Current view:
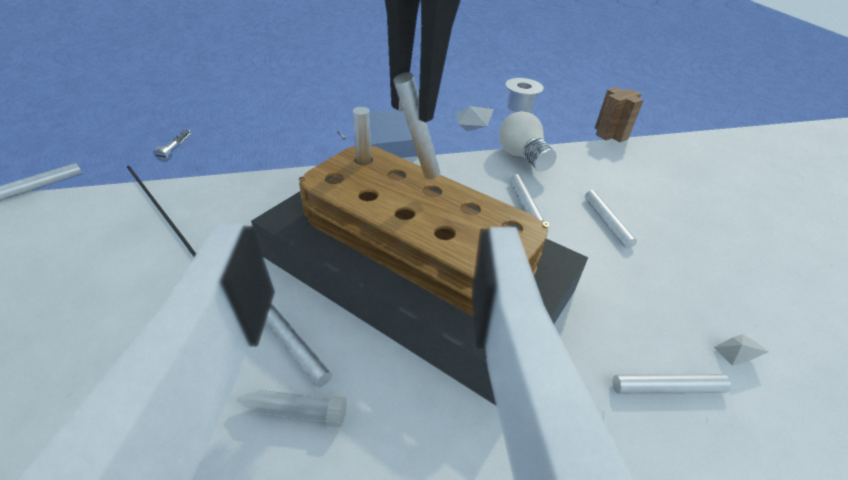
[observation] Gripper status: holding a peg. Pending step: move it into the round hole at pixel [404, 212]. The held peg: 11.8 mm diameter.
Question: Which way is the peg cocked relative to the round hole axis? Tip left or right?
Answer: Right

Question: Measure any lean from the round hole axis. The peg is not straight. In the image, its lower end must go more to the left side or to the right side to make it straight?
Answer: left

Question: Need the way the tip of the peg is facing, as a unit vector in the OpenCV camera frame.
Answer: [0.23, 0.64, 0.73]

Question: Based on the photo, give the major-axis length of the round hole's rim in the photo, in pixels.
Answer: 21

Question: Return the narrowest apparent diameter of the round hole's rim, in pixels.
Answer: 13

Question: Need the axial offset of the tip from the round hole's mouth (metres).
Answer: 0.0155

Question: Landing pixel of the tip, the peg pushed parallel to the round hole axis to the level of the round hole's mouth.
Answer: [430, 192]

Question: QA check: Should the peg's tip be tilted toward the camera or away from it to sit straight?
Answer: The tip should be tilted 6° toward the camera.

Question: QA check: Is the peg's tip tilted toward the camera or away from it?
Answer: The tip is tilted 6° away from the camera.

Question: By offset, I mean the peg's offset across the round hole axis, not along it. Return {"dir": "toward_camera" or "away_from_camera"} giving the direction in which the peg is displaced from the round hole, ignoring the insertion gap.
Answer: {"dir": "away_from_camera"}

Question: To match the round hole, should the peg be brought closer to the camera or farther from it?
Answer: Closer

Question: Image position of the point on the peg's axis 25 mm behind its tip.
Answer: [423, 144]

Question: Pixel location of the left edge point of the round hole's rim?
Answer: [394, 212]

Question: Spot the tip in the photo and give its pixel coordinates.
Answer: [432, 173]

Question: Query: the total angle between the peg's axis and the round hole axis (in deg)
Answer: 18
